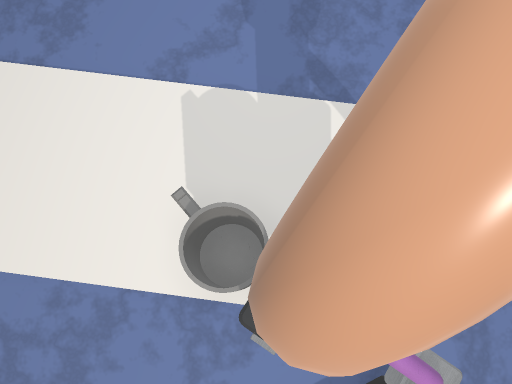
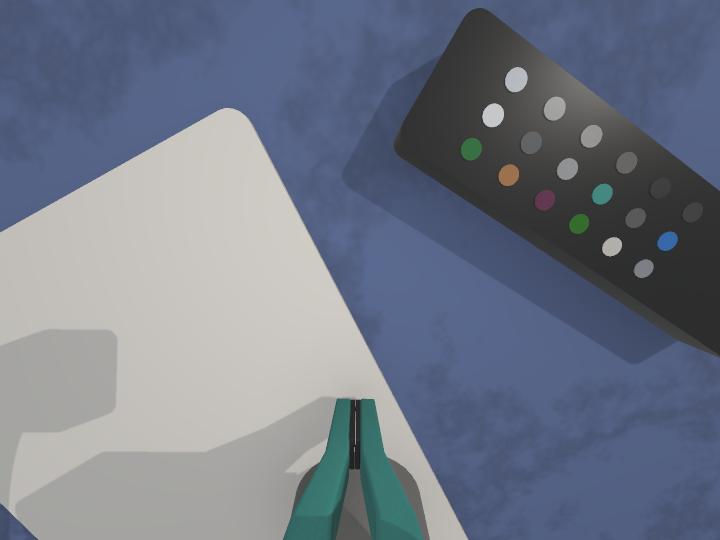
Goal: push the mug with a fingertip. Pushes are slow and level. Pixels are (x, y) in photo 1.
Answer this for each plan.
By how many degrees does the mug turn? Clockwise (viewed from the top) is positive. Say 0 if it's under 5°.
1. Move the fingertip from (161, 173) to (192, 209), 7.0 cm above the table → 0
